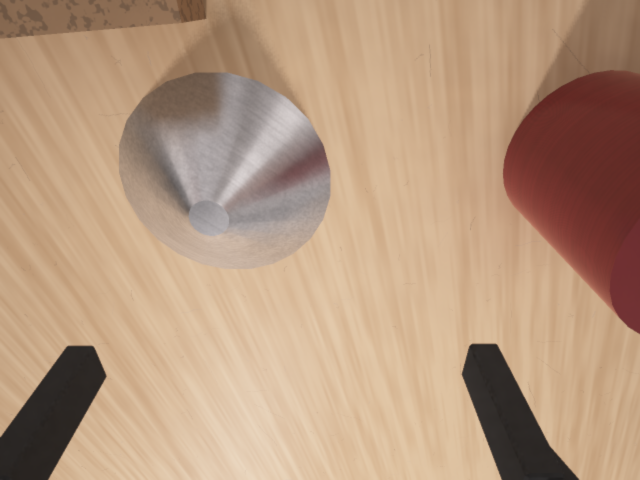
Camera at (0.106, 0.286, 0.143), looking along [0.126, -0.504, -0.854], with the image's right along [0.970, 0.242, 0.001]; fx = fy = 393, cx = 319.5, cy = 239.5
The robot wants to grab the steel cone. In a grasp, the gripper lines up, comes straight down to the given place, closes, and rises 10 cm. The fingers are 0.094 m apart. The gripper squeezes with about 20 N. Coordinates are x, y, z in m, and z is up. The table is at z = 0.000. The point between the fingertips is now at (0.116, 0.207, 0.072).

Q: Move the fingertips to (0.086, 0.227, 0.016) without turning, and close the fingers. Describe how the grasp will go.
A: It slips out of the fingers as they lift.
